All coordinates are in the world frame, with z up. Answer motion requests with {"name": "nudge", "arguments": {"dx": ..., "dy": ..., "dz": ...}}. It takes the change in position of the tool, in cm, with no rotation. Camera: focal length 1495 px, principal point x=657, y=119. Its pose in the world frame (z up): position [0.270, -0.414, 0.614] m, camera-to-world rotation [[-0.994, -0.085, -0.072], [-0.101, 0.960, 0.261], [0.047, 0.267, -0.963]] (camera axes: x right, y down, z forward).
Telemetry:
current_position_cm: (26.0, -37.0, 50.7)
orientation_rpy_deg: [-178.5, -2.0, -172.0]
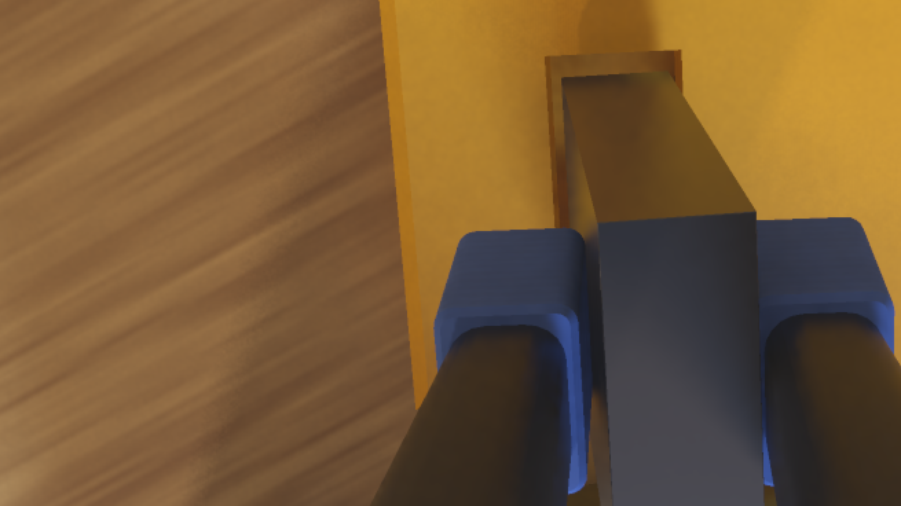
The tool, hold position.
{"name": "nudge", "arguments": {"dx": 0.0, "dy": 0.0, "dz": 0.0}}

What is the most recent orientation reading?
[-178.5, -2.0, -172.0]
